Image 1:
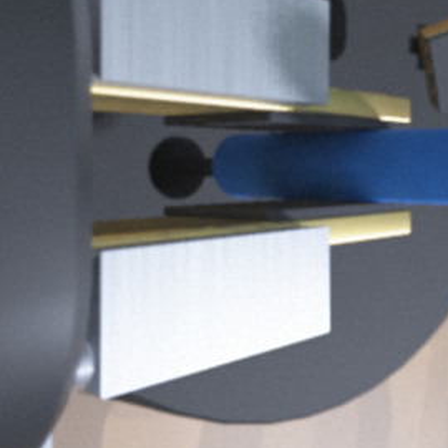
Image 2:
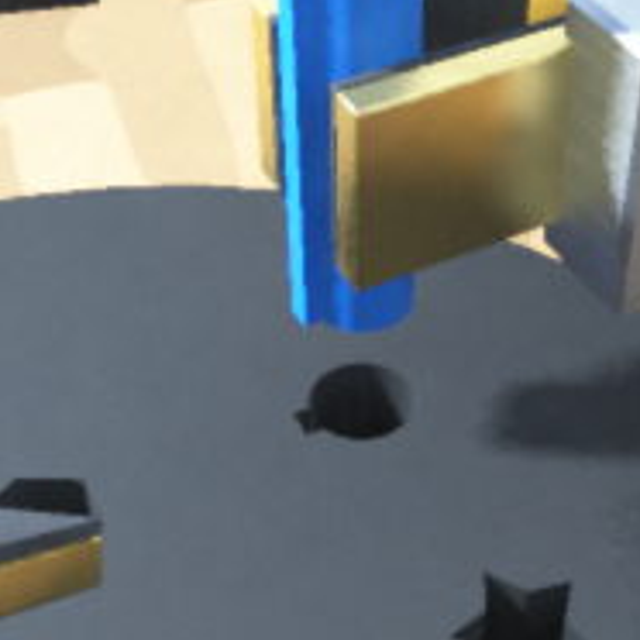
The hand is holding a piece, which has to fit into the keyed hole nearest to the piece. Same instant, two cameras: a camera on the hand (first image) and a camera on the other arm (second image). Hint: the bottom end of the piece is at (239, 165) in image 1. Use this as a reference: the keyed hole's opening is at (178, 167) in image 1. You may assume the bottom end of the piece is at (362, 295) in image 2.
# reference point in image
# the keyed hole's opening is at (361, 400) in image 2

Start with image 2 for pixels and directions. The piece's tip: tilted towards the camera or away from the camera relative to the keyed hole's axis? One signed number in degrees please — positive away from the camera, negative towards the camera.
0
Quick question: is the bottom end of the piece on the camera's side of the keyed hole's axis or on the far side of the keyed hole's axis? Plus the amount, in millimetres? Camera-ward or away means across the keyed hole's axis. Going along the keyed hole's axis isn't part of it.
0 mm
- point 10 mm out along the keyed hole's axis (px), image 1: (212, 167)
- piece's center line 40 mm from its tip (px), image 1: (411, 166)
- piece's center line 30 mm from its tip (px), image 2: (360, 75)
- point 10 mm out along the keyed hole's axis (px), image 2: (360, 341)
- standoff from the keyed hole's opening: 18 mm
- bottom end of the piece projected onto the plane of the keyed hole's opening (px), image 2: (362, 402)
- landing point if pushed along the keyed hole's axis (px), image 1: (178, 165)
